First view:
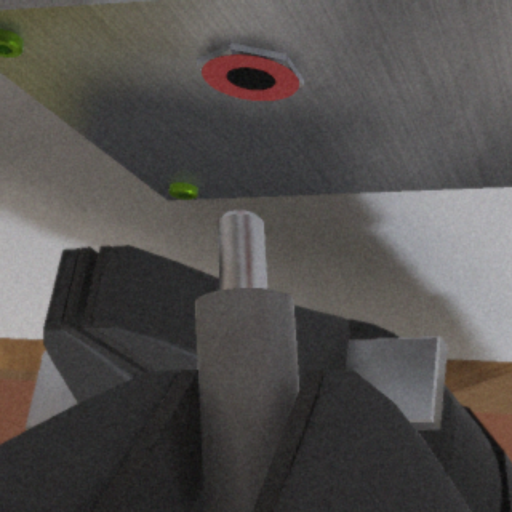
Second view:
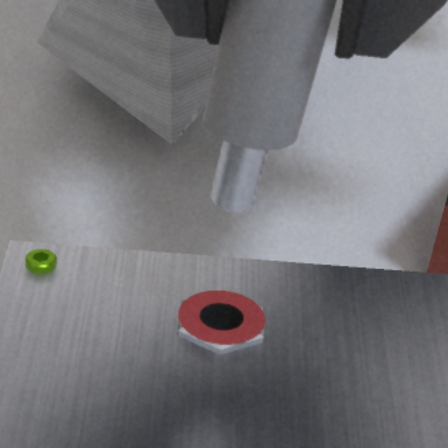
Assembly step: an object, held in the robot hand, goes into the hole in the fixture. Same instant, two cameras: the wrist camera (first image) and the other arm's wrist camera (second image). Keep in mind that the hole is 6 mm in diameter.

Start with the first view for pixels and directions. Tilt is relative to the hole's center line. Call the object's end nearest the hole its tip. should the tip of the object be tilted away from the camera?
no

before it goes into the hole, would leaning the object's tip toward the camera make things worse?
no

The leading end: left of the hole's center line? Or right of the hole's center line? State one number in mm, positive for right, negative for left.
-0.5

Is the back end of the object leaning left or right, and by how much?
Right, 5.6°

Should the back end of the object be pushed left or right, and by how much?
Left, 5.6°
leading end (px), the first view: [240, 216]
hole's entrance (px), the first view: [251, 78]
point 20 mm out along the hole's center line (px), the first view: [243, 232]
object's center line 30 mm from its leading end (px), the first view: [253, 459]
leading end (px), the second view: [230, 204]
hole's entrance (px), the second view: [221, 316]
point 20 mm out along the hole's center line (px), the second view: [236, 190]
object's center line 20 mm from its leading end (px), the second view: [268, 54]
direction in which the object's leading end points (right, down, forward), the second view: [-0.13, 0.75, 0.65]
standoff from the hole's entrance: 17.9 mm
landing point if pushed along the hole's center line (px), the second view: [217, 316]
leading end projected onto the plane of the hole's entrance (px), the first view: [246, 79]
